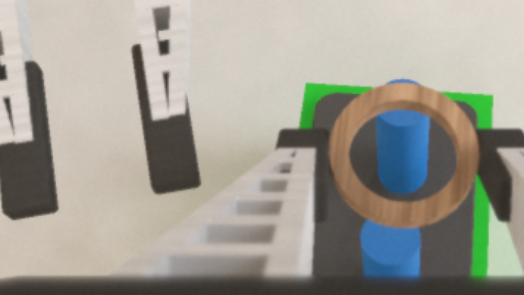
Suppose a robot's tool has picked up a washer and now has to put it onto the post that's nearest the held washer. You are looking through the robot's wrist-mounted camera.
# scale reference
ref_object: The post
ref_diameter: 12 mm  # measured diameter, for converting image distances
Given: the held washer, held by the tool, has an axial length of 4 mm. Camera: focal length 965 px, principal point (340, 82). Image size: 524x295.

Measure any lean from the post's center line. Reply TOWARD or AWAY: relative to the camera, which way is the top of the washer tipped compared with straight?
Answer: TOWARD
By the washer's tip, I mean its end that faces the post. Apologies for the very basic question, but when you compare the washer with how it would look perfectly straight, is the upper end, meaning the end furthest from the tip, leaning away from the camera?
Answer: No
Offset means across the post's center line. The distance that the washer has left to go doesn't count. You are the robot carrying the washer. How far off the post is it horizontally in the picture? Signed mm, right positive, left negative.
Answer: +2.5 mm
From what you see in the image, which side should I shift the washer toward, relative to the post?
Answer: The left
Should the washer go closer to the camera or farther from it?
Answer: Closer
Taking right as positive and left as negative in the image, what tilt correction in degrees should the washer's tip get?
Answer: 3°
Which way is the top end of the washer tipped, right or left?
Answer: It's tipped right.
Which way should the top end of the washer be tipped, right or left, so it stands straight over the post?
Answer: It should be tipped left.
